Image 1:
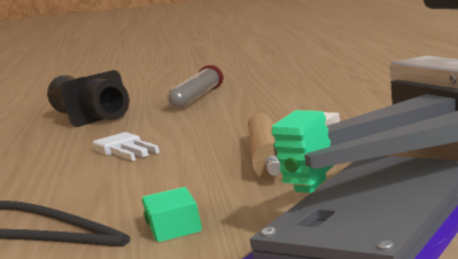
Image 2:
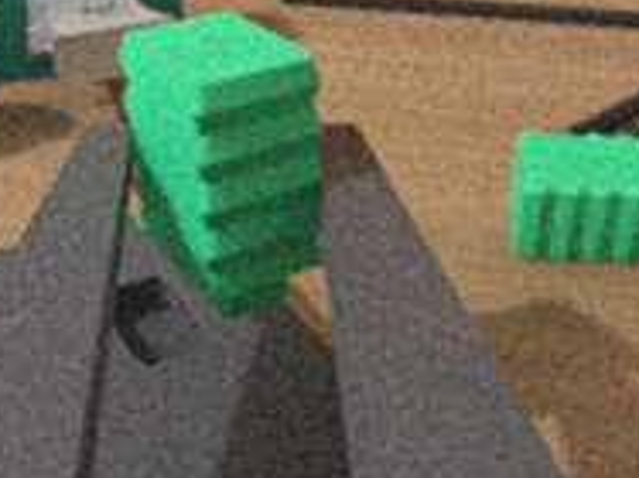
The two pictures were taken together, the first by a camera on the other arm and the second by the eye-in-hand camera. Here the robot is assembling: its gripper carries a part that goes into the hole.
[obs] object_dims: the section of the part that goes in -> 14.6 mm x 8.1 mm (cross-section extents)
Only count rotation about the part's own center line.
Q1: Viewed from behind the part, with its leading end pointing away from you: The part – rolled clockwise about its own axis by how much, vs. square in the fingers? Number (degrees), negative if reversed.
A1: -27
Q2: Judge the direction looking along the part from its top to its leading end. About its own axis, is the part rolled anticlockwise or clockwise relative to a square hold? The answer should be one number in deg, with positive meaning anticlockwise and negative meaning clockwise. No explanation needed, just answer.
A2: 27
